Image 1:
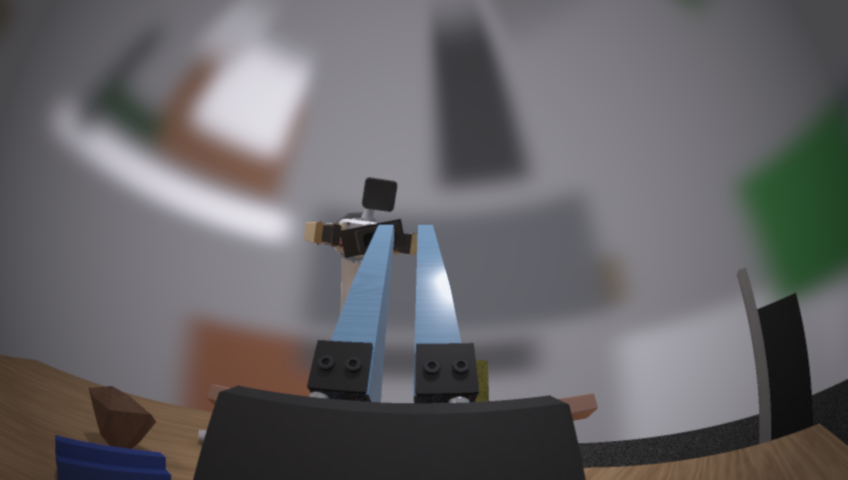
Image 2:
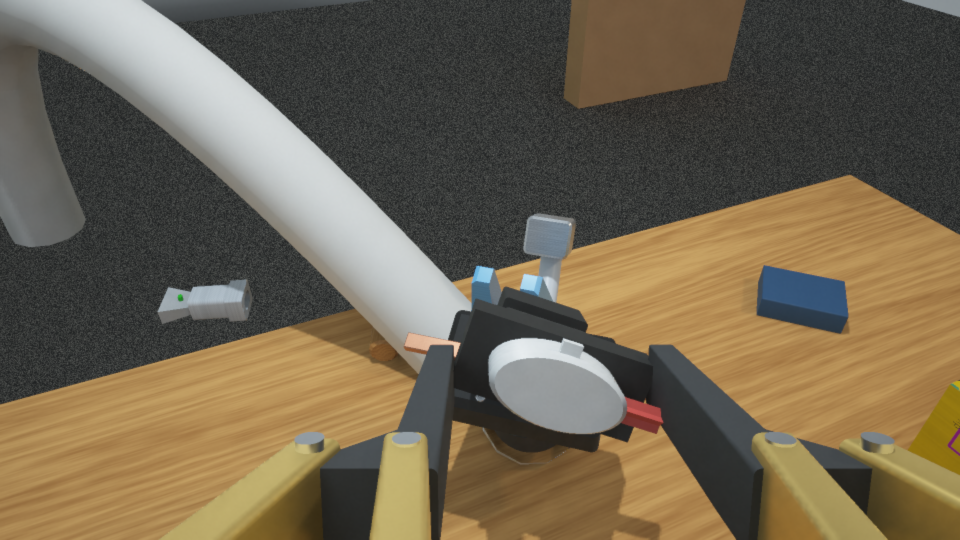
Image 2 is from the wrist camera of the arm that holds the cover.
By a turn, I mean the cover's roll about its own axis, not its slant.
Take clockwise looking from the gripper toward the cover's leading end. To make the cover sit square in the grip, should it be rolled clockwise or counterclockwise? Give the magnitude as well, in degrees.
18.4° counterclockwise

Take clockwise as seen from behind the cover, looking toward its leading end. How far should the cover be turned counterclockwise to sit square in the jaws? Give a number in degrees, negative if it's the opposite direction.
18.4

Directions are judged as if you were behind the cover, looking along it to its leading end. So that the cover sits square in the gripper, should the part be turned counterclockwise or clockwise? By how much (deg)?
18.4° counterclockwise

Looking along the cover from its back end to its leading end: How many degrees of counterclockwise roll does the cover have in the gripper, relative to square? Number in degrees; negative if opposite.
-18.4

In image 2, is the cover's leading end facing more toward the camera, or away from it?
away
